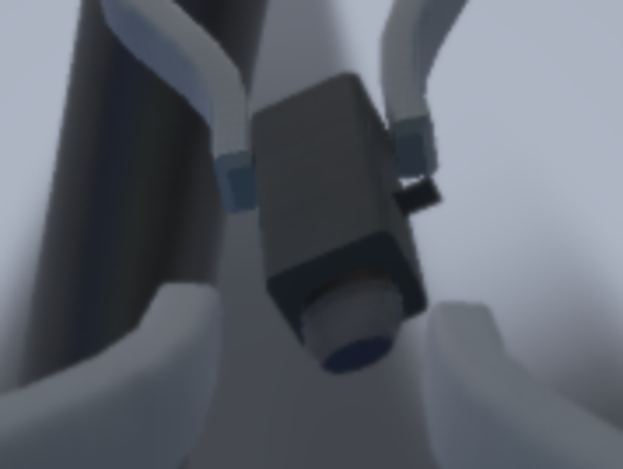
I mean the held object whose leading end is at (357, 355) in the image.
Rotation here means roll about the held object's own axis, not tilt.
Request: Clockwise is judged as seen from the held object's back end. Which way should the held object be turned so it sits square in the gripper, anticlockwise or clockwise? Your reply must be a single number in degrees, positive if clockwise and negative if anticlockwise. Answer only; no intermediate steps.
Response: -15
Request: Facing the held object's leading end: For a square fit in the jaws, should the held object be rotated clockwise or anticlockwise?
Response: clockwise
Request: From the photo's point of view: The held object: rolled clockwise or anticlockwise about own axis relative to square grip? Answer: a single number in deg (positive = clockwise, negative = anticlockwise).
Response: -15
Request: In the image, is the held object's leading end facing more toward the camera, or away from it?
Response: toward
